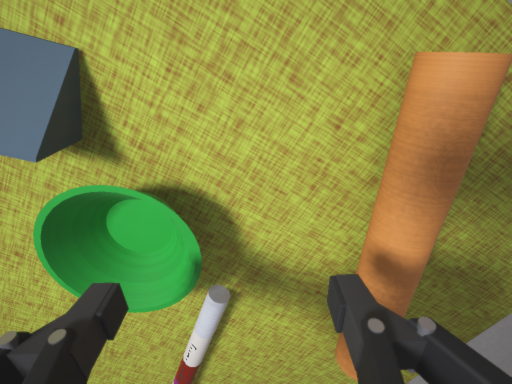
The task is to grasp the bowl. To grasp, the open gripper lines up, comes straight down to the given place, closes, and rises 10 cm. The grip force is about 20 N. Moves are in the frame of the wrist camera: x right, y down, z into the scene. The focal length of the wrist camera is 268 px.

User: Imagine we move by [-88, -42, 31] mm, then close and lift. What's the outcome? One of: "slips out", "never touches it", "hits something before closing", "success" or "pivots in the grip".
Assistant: hits something before closing

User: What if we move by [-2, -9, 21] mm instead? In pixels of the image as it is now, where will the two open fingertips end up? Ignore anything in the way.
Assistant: [141, 258] and [311, 252]

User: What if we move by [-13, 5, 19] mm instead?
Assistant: [116, 291] and [288, 285]
